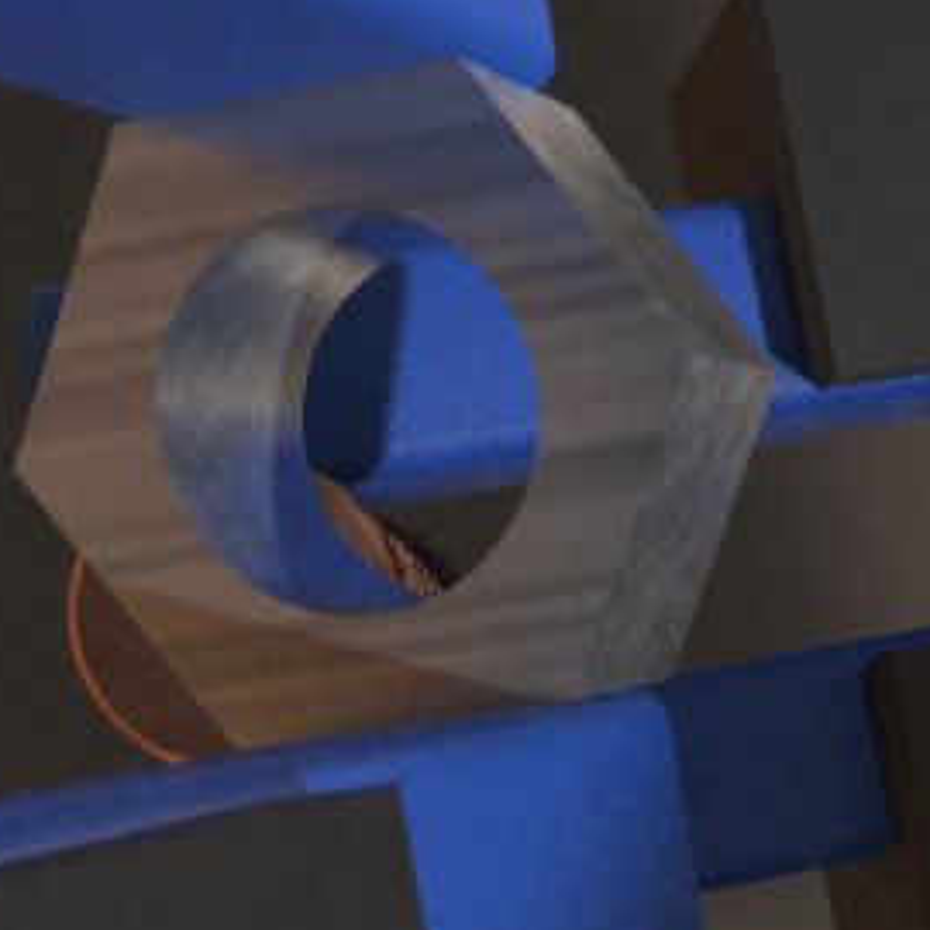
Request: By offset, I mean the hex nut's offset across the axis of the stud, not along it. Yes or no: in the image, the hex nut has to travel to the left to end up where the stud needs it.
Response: Yes
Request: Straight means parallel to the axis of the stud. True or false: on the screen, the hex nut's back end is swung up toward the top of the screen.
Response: False
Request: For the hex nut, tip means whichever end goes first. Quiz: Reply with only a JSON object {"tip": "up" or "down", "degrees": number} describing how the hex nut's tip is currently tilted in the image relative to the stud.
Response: {"tip": "up", "degrees": 5}
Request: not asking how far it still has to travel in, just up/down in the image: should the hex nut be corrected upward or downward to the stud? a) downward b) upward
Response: a
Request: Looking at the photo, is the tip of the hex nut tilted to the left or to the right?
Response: To the right.
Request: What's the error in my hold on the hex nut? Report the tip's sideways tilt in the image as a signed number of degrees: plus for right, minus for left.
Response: 19°
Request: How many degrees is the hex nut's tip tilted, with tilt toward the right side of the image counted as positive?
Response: 19°
